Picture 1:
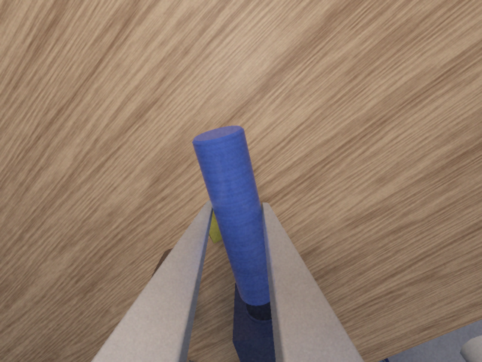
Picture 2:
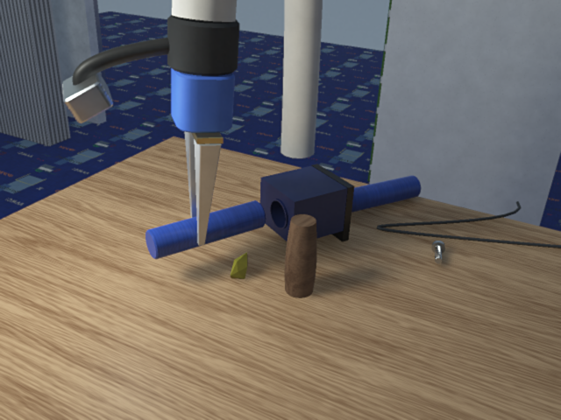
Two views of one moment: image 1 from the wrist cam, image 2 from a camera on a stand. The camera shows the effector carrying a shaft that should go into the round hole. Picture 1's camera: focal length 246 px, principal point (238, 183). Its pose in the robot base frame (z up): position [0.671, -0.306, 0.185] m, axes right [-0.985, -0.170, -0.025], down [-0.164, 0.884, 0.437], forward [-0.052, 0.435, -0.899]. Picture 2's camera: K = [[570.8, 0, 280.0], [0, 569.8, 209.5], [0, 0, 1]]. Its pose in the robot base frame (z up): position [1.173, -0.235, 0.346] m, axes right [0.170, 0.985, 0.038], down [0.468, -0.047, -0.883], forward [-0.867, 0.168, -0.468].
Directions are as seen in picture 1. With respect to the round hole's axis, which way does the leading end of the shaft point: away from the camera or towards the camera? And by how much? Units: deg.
towards, 1 degree
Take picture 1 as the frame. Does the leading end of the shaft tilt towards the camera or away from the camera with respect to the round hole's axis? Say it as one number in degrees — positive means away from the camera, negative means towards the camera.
-1
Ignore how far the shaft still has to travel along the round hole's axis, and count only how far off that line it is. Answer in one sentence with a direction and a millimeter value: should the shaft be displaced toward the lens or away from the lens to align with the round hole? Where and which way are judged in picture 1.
It should be displaced 7 mm away from the lens.
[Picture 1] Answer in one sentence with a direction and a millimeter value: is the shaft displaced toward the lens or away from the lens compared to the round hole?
It is displaced 7 mm toward the lens.
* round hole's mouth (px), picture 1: (264, 302)
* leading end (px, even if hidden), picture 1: (259, 289)
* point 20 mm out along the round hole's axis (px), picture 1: (260, 285)
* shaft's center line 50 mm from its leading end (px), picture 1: (245, 237)
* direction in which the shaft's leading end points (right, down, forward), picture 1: [0.22, 0.89, 0.40]
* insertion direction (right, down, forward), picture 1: [0.22, 0.88, 0.42]
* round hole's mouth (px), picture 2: (277, 214)
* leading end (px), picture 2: (259, 213)
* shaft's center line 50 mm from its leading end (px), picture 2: (218, 225)
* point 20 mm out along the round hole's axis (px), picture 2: (262, 218)
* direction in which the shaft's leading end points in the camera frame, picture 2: [0.84, -0.25, 0.48]
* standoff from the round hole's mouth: 0.025 m
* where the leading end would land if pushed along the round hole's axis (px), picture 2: (278, 208)
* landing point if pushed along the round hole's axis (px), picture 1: (264, 310)
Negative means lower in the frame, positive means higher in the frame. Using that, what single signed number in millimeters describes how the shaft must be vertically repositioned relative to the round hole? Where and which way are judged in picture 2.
-6 mm
